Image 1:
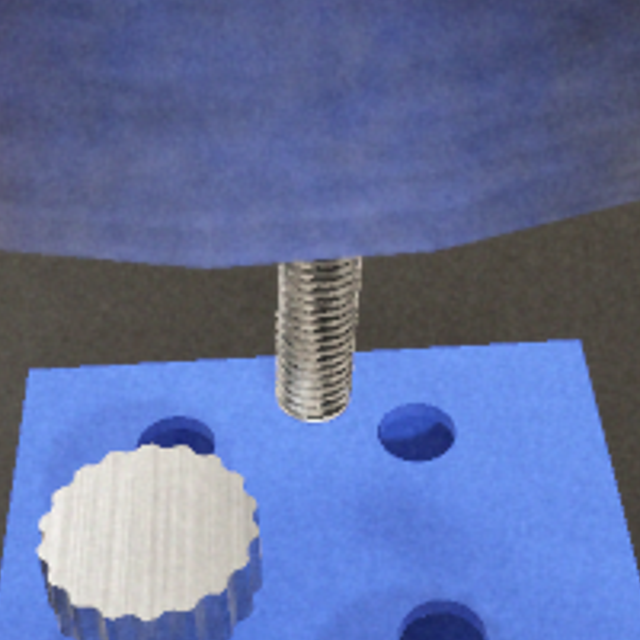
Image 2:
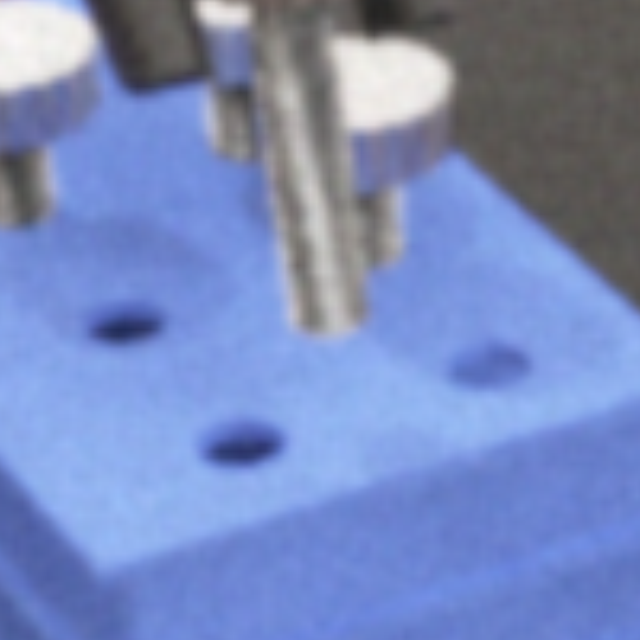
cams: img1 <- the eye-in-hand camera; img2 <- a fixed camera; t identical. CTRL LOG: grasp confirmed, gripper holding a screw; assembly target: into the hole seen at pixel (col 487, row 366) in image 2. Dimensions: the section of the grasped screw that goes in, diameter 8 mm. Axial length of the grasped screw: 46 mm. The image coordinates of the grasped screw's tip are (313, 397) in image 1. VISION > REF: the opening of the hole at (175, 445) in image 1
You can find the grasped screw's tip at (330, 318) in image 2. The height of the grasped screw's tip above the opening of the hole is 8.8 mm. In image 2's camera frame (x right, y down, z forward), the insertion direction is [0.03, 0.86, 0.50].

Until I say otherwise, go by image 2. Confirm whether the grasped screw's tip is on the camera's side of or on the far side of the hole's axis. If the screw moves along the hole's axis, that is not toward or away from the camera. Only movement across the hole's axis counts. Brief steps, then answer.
Image 2: bottom at (330, 318), hole at (487, 366)
Image 1: bottom at (313, 397), hole at (175, 445)
Let g be the gap along the axis, d the offset away from image 2's camera, and s the offset to the right in image 2
s ≈ -14.6 mm
In image 2 it looks 5.2 mm out along the axis: 0.85 g + 0.52 d + 0.01 s = 5.2
In image 1 it looks 2.8 mm out along the axis: 0.67 g - 0.62 d + 0.4 s = 2.8
Solving: g = 8.9 mm, d = -4.3 mm
Answer: camera's side

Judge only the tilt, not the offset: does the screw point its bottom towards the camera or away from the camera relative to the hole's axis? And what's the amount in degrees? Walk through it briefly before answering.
If it were straight, the screw would be seen about 59° from end-on
It's seen about 57° from end-on
Its top leans 59 - 57 = 2° towards the camera, so its bottom points away from the camera
Answer: away, 2 degrees
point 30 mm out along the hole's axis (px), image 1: (148, 234)
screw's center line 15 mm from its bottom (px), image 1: (318, 289)
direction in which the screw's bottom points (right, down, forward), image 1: [-0.06, 0.79, 0.62]
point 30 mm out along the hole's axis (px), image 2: (473, 90)
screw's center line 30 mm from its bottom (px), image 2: (293, 43)
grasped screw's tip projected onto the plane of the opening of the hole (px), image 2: (335, 398)
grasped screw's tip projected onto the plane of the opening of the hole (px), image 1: (315, 454)

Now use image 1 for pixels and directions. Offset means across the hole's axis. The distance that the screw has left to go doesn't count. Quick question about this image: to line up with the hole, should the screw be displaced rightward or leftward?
It should be displaced leftward.

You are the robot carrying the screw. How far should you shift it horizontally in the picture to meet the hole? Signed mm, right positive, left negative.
-14.8 mm
